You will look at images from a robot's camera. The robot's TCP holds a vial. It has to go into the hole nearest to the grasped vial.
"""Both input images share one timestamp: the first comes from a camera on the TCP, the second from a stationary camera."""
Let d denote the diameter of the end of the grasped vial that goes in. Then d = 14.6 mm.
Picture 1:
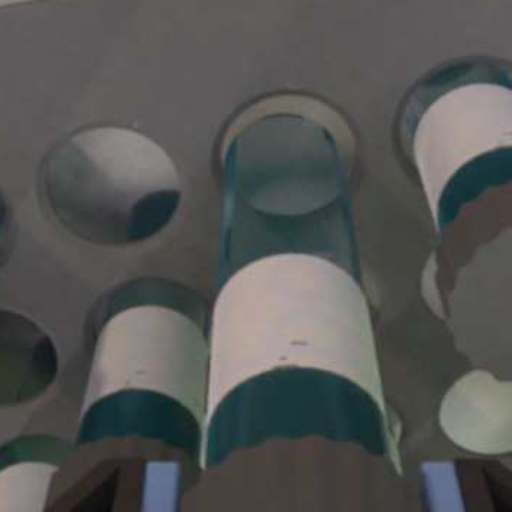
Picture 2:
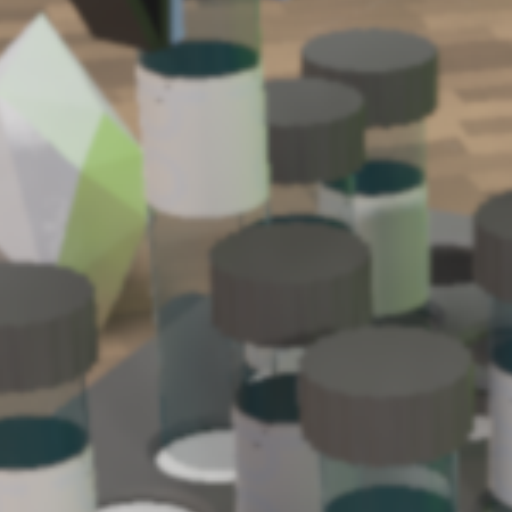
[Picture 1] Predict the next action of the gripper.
It's lined up and straight, so slide it straight in.
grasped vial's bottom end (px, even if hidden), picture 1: [283, 164]
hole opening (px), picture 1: [289, 162]
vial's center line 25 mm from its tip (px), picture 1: [288, 270]
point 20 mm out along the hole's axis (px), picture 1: [294, 242]
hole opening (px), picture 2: [223, 446]
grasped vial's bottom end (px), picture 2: [221, 448]
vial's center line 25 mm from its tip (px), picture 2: [211, 265]
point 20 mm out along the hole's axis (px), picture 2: [215, 301]
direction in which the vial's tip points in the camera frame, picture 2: [-0.03, 0.87, 0.48]
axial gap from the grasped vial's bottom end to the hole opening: 0.2 mm
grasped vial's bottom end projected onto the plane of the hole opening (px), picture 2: [221, 449]
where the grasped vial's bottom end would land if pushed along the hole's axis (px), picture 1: [283, 164]
